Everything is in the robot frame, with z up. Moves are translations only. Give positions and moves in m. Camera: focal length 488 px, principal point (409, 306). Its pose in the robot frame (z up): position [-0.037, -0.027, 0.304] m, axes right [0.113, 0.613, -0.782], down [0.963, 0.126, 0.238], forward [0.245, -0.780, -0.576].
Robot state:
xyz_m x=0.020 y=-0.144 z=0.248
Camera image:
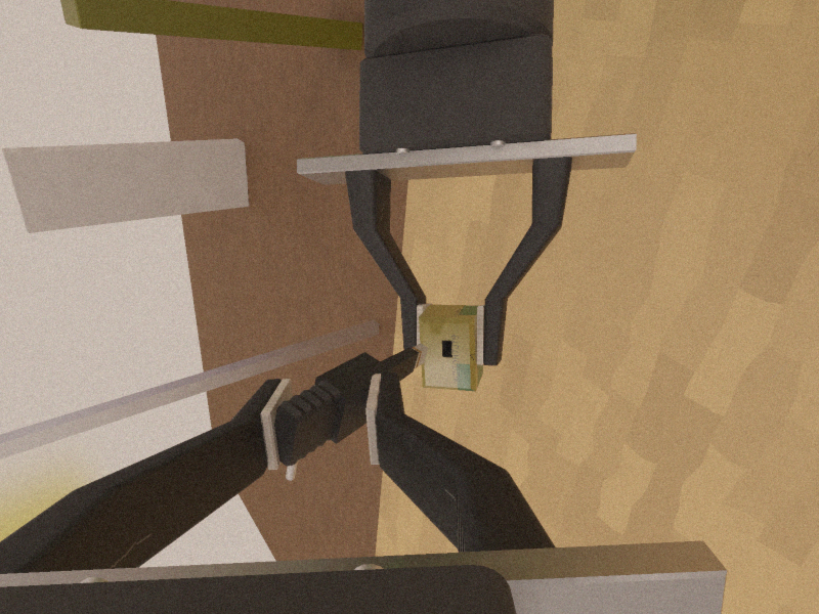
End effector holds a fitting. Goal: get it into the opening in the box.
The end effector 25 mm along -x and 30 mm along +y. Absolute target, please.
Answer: x=-0.005 y=-0.114 z=0.248
